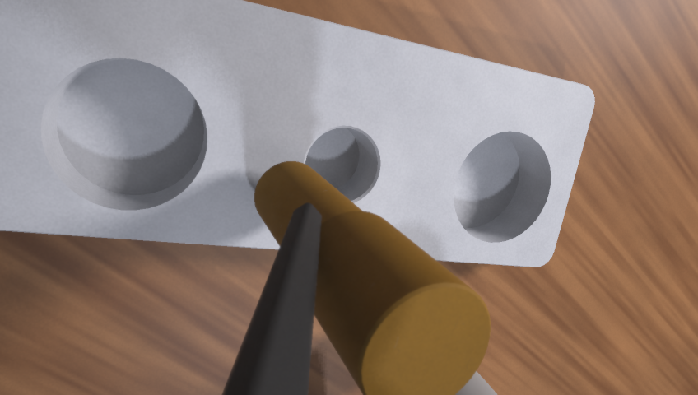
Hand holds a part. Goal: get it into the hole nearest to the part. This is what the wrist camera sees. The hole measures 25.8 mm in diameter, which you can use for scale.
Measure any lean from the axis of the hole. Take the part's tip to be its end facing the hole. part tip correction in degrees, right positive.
4
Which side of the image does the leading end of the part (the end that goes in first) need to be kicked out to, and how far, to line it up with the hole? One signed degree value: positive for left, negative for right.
-4°
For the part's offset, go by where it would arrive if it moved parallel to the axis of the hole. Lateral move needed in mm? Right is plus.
20.7 mm
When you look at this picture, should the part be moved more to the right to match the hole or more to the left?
right
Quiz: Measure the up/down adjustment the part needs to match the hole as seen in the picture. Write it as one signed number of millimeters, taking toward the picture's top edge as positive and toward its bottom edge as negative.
+5.8 mm
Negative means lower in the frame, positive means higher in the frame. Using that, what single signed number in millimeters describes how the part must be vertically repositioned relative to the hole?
+5.8 mm
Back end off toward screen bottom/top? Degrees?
Toward screen bottom, 5°
